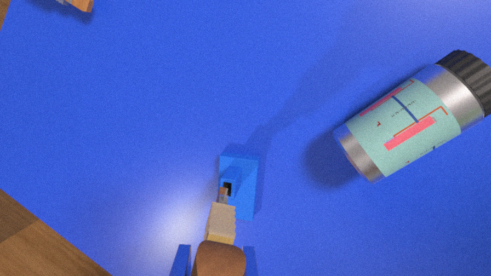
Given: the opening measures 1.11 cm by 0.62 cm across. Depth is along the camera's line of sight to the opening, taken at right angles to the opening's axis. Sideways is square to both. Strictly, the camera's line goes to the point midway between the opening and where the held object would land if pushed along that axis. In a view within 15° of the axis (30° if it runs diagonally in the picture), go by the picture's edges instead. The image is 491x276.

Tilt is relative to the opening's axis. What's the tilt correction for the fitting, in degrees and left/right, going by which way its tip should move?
13° right
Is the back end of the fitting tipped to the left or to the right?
right
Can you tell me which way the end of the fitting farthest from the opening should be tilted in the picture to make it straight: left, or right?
Left
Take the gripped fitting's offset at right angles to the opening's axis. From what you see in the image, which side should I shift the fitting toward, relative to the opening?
The right
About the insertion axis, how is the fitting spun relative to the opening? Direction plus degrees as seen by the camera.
CW 11°
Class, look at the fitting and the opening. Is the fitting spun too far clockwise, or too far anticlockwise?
clockwise
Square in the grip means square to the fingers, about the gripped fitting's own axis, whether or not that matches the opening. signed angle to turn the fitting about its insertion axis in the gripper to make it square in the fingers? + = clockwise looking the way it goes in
-11°
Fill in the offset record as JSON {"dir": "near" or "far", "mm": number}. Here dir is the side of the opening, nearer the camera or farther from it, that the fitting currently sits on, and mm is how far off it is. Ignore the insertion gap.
{"dir": "far", "mm": 3.8}
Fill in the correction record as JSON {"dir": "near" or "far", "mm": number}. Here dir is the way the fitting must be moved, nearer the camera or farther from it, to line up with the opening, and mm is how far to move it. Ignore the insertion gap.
{"dir": "near", "mm": 3.8}
